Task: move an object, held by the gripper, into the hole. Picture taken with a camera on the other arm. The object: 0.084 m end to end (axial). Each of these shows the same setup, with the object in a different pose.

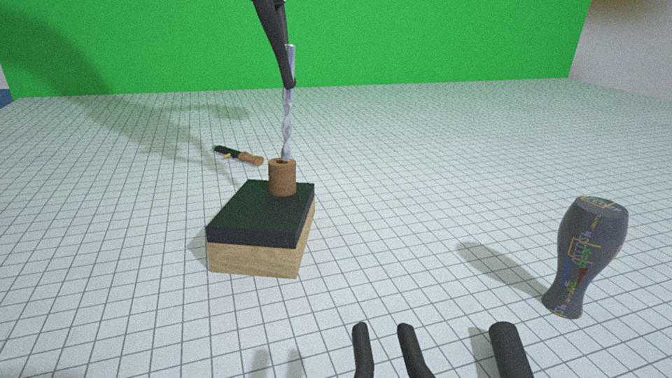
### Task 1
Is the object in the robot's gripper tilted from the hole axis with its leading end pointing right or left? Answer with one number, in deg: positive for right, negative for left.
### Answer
-3
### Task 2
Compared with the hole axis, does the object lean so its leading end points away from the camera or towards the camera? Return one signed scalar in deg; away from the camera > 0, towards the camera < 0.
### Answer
1
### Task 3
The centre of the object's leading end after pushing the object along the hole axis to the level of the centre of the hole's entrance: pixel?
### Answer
(285, 163)
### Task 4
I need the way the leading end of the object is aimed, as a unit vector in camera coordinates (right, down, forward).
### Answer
[-0.09, 0.92, 0.38]

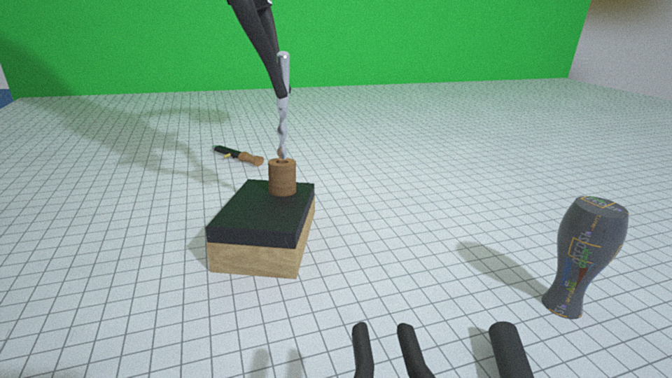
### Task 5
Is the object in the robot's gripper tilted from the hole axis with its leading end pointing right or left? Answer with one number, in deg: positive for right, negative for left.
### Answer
-2
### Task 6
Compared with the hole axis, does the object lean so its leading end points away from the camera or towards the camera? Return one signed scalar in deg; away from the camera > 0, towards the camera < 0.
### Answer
23
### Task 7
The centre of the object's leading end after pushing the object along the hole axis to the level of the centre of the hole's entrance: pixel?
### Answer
(281, 163)
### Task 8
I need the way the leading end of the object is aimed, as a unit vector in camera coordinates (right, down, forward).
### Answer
[-0.12, 0.70, 0.70]

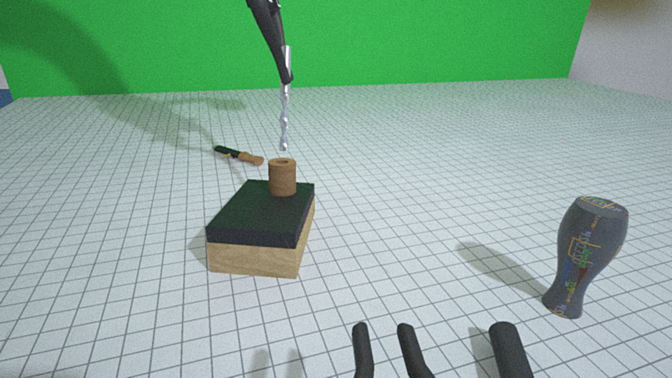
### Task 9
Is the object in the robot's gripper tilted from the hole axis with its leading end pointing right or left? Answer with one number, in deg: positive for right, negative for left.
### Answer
-2
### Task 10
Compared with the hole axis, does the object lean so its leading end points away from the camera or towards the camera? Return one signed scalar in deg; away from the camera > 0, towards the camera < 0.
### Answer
-20
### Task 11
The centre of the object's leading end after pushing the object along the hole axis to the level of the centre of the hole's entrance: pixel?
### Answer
(283, 157)
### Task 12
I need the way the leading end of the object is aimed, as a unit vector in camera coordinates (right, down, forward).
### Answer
[-0.03, 1.00, 0.04]

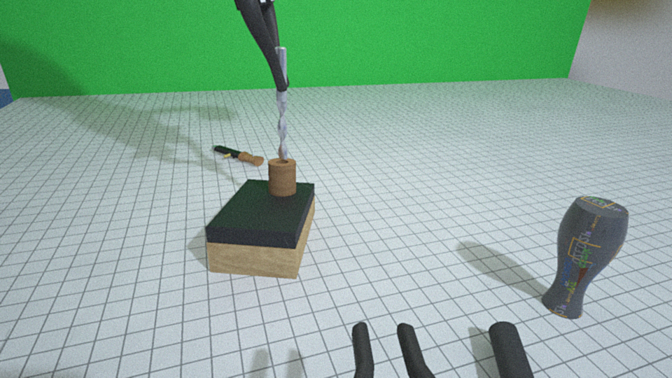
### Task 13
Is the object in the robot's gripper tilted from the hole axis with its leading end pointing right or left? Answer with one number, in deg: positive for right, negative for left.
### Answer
0
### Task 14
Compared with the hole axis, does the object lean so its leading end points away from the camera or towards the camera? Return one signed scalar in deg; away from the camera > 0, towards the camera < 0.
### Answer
6
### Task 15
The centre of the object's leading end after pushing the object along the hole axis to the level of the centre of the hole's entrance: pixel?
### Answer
(282, 159)
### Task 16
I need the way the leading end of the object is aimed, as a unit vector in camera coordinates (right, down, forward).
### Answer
[-0.05, 0.88, 0.47]

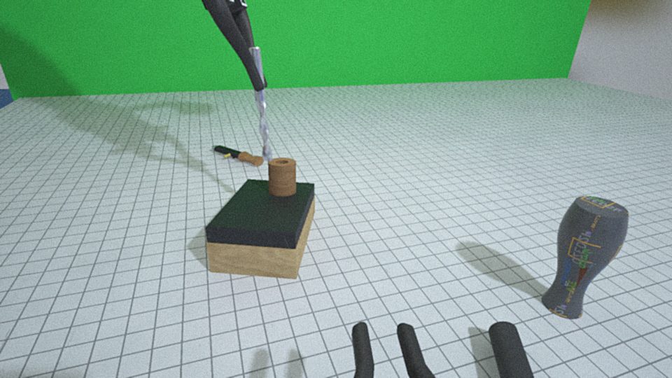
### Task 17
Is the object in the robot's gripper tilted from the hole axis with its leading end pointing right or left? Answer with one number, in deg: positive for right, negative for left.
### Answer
5
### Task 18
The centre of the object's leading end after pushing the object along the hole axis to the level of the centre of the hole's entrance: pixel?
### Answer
(267, 161)
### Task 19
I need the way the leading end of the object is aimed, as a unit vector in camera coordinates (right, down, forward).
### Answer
[0.04, 0.93, 0.38]

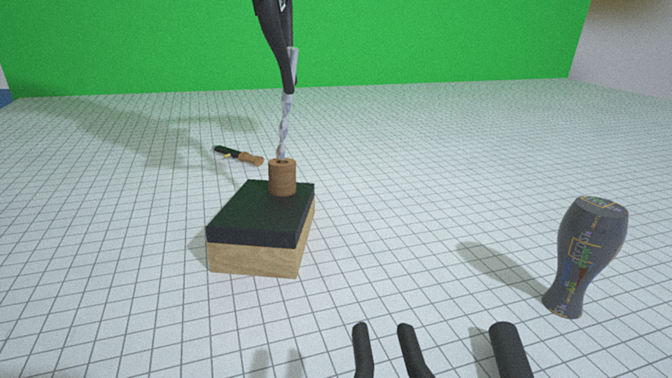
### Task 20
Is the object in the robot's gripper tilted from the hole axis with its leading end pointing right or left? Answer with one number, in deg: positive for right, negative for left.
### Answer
-7
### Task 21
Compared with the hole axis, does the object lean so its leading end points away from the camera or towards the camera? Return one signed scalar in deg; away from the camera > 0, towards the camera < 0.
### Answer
9
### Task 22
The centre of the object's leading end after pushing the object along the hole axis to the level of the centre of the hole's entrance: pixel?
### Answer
(279, 161)
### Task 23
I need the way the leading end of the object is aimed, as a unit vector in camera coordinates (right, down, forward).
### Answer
[-0.18, 0.86, 0.49]

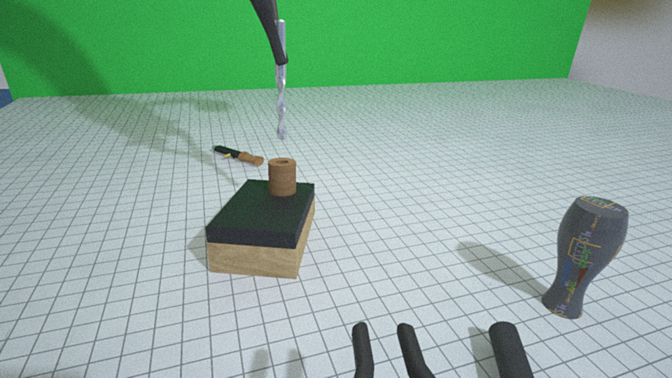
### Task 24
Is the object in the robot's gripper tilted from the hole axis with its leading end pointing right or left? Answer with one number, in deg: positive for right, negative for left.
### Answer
0
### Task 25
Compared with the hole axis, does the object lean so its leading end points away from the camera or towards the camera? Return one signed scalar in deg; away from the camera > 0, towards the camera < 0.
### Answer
0
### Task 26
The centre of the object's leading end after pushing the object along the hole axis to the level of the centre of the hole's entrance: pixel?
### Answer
(282, 161)
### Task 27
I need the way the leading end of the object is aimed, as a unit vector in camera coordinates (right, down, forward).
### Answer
[-0.04, 0.93, 0.37]

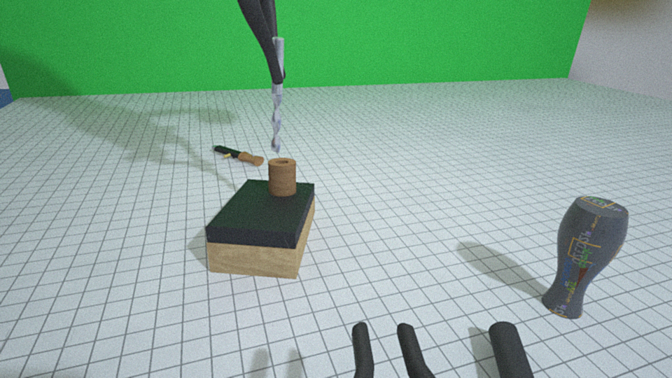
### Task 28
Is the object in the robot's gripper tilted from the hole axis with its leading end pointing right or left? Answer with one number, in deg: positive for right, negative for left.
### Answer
-3
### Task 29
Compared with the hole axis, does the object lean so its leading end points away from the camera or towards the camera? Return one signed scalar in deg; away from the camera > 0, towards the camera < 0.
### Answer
10
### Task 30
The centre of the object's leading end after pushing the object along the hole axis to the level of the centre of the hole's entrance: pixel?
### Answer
(275, 161)
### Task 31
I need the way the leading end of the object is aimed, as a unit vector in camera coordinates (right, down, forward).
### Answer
[-0.11, 0.85, 0.52]
